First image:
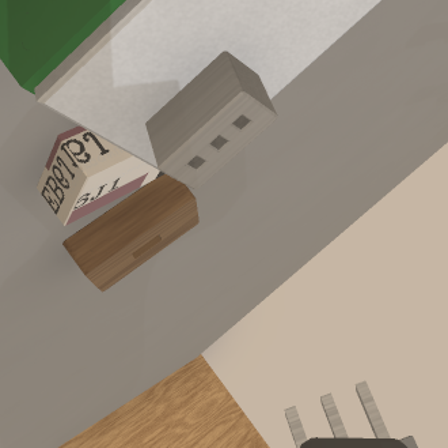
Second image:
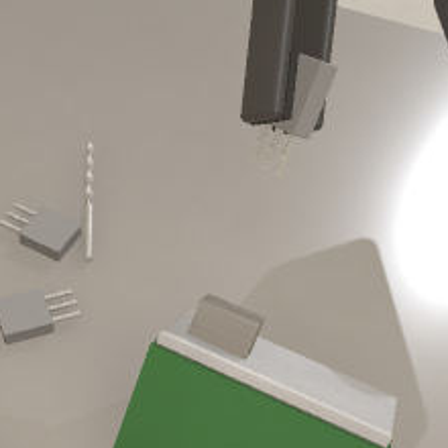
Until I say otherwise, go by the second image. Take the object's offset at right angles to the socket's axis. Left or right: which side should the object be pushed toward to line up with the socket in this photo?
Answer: right

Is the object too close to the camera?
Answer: Yes.

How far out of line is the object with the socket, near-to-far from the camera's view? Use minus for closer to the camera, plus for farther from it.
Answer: -10.2 mm
